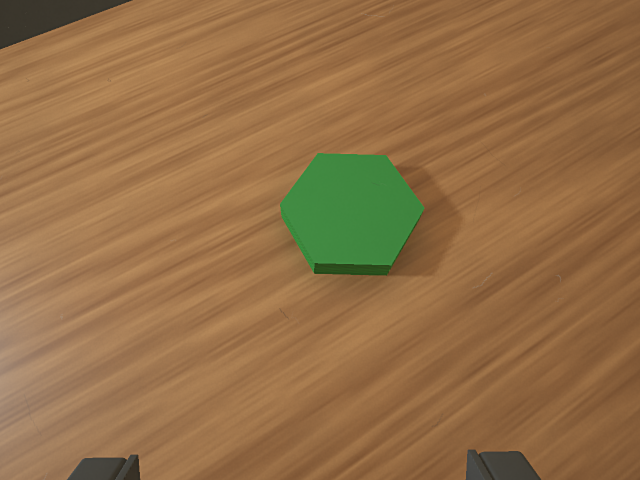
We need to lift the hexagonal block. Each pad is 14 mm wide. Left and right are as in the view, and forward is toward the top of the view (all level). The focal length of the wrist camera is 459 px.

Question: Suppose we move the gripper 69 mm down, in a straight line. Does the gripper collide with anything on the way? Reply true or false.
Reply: false

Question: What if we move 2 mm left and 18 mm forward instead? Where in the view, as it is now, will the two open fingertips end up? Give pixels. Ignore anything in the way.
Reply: (146, 396) and (448, 393)
